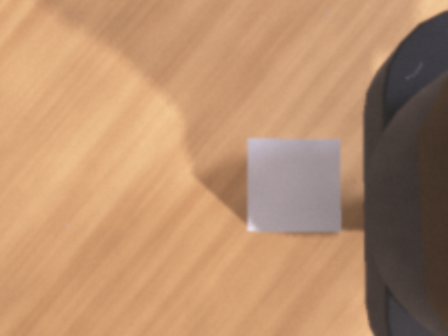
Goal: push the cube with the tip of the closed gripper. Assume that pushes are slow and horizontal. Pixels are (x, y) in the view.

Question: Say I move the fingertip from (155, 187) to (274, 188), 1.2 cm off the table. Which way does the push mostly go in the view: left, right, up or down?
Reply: right

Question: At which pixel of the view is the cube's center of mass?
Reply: (291, 187)

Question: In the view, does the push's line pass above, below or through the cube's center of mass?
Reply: Through it

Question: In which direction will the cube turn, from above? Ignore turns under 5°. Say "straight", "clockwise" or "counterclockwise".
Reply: straight
